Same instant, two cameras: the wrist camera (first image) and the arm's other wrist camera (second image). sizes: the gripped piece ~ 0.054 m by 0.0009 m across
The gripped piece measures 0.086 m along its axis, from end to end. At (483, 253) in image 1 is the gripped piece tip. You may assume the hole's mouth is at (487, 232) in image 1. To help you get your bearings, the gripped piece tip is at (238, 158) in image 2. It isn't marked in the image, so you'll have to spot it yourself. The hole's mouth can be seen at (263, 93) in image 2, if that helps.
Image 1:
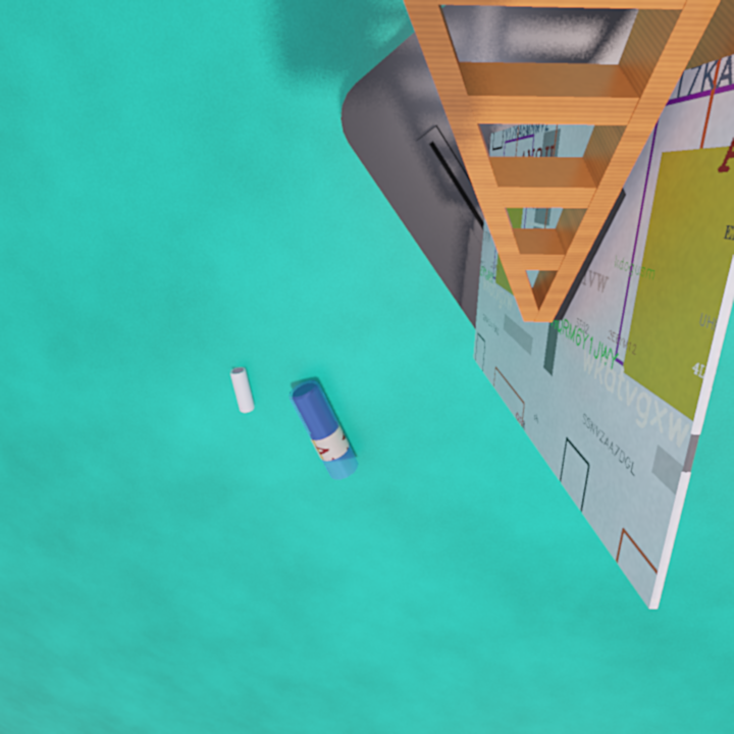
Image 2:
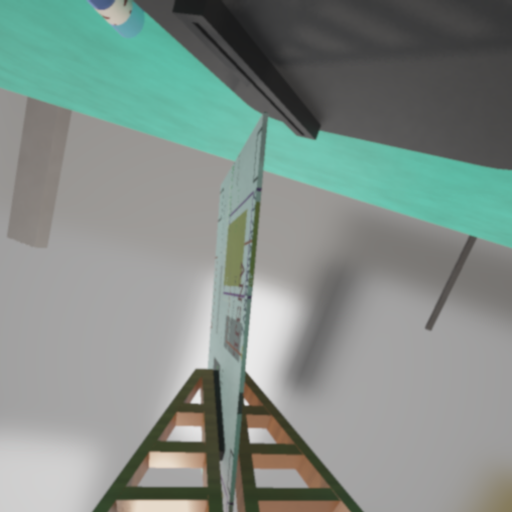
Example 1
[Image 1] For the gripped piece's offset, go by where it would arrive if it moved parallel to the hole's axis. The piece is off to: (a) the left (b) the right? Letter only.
a
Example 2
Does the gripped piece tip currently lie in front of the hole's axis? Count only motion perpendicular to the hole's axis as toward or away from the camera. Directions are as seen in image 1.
no
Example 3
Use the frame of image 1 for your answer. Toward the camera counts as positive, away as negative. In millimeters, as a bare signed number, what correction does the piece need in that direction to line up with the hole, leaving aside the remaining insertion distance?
1.5
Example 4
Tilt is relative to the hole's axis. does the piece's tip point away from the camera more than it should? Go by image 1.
yes
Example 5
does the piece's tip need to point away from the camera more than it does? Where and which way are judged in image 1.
no
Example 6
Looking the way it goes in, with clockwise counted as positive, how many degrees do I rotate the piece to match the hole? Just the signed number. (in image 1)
-36.4
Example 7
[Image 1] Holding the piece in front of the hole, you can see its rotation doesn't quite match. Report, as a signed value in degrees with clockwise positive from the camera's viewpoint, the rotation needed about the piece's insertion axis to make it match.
-36.4 degrees
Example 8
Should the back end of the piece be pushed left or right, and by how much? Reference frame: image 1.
Left, 13.4°
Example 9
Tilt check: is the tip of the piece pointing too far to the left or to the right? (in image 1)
left
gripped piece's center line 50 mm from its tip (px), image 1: (560, 295)
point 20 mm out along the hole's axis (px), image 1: (489, 255)
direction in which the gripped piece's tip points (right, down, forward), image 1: [-0.03, -0.34, 0.94]
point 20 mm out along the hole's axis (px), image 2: (234, 189)
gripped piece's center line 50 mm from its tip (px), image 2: (221, 373)
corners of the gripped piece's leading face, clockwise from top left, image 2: (261, 114), (266, 115), (224, 184), (221, 183)
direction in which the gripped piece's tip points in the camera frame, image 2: [0.08, -0.98, -0.17]
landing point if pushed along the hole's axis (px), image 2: (257, 93)
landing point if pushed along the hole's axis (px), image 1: (482, 238)
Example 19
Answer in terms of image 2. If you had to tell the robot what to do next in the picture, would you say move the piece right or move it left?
I'd say move it right.
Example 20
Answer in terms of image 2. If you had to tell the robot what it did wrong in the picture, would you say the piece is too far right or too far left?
I'd say it's too far left.
